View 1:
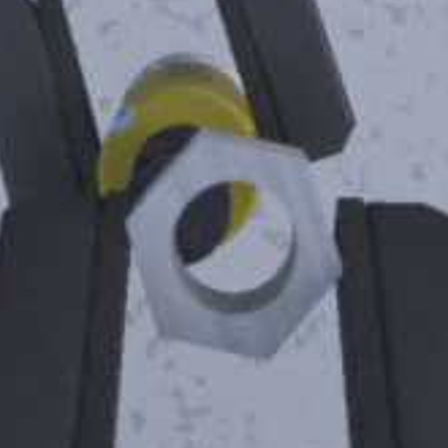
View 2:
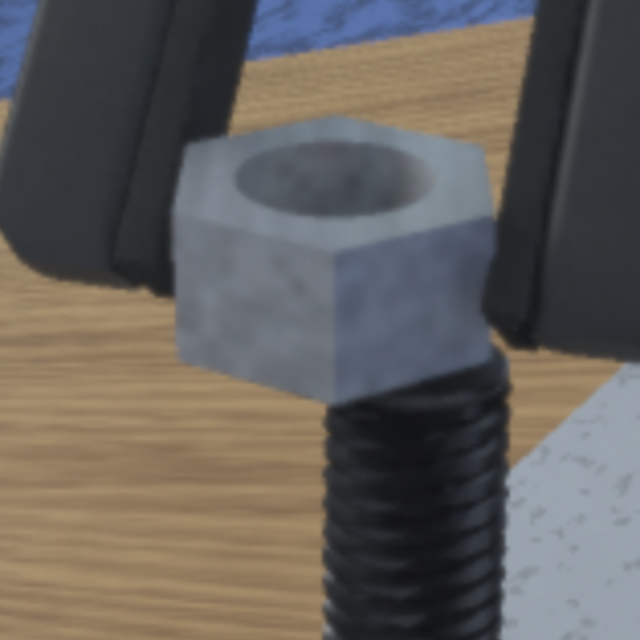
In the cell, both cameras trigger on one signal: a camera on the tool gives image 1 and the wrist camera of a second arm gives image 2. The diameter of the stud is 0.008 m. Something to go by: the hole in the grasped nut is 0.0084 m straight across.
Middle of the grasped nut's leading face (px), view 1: (233, 229)
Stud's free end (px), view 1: (176, 212)
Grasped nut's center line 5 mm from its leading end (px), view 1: (233, 242)
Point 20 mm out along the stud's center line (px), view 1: (168, 282)
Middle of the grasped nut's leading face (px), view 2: (334, 325)
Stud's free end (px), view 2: (418, 358)
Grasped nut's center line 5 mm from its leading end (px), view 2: (334, 217)
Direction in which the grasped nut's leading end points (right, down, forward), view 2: [-0.01, 0.94, 0.33]
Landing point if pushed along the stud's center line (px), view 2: (333, 334)
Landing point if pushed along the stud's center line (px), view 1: (233, 228)

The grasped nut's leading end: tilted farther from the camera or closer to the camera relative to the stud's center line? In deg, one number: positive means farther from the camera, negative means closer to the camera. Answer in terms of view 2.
2.4

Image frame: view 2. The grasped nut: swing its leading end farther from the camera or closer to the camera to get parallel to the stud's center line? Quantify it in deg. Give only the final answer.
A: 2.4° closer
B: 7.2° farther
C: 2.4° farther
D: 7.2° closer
A

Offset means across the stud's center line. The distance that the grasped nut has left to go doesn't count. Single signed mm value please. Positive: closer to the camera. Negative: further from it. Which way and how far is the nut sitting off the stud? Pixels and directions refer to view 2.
-2.2

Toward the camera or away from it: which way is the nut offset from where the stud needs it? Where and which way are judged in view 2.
Away

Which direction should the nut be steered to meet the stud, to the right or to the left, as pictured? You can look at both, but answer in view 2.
It should be steered to the right.

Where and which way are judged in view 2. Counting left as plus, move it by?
-3.6 mm
